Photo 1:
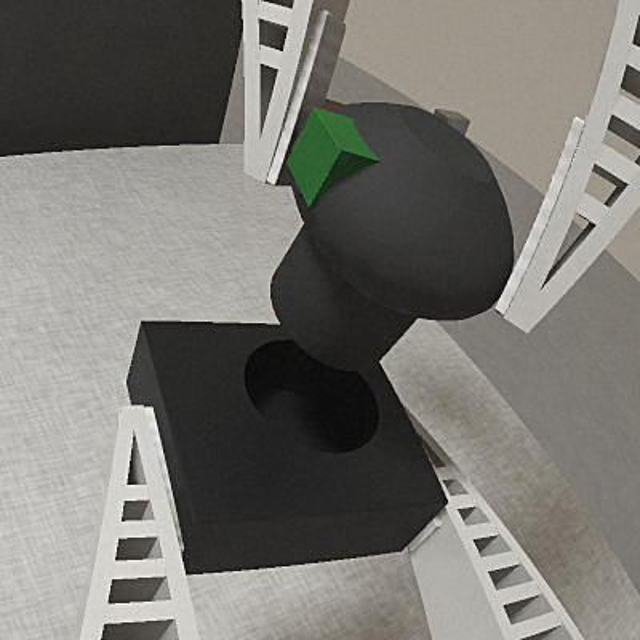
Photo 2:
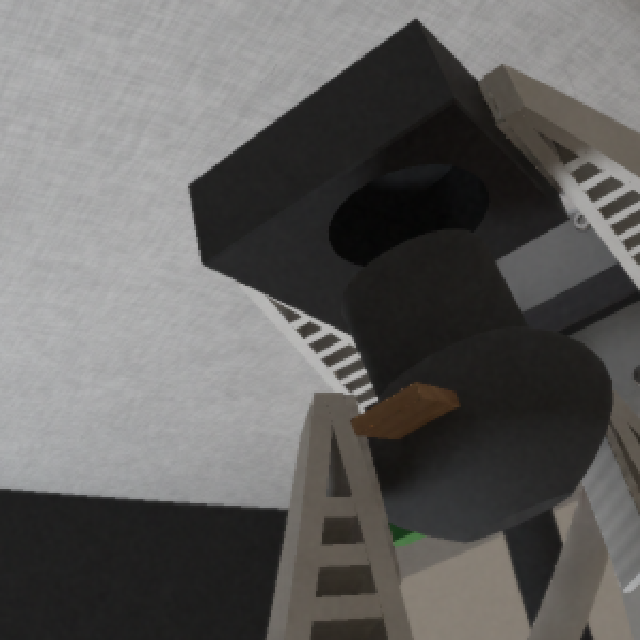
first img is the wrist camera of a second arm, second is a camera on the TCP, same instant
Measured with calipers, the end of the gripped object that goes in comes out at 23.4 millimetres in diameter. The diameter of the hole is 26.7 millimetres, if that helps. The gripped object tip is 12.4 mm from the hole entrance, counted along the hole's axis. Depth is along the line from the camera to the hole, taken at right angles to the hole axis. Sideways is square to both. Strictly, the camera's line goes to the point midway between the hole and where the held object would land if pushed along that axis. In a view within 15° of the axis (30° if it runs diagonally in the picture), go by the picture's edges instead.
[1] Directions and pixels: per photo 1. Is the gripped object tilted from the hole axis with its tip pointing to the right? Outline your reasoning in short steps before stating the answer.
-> Tip at (327, 316)
30 mm back along its center line: (421, 182)
If it were straight, that would be at (391, 159)
The difference has a component of 36.6 px to the right
At about 6.89 px/mm, that's 36.6 / 6.89 = 5.3 mm
Its back end leans asin(5.3 / 30) = 10° that way, so its tip points to the left
Answer: no
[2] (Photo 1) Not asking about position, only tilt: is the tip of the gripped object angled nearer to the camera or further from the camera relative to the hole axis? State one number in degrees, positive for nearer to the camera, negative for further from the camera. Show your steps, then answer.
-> If it were straight, the gripped object would be seen about 57° from end-on
It's seen about 54° from end-on
Its back end leans 57 - 54 = 3° nearer to the camera, so its tip points further from the camera
Answer: -3
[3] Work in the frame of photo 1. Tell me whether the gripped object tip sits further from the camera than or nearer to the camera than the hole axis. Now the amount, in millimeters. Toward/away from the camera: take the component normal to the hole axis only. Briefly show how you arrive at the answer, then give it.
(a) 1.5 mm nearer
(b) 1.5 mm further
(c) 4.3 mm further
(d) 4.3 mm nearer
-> Photo 1: tip at (327, 316), hole at (313, 392)
Photo 2: tip at (411, 274), hole at (409, 220)
Let g be the gap along the axis, d the offset away from photo 1's camera, and s the offset to the right in photo 1
s ≈ -3.8 mm
In photo 1 it looks 12.3 mm out along the axis: 0.77 g + 0.64 d + 0.01 s = 12.3
In photo 2 it looks 7.5 mm out along the axis: 0.84 g - 0.52 d + 0.18 s = 7.5
Solving: g = 12.4 mm, d = 4.3 mm
Answer: c
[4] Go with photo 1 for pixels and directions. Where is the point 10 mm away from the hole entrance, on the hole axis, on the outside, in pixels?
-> (335, 351)
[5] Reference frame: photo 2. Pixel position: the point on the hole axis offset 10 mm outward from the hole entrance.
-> (427, 273)
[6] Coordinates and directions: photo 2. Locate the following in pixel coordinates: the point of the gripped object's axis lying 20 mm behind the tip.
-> (469, 398)
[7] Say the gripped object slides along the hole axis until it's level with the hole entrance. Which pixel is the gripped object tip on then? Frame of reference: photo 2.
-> (390, 206)
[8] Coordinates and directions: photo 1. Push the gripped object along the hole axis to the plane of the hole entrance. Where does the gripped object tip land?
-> (302, 368)
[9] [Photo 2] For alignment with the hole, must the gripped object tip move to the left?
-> no
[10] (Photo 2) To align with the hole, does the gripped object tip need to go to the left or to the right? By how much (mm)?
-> right, 2.2 mm
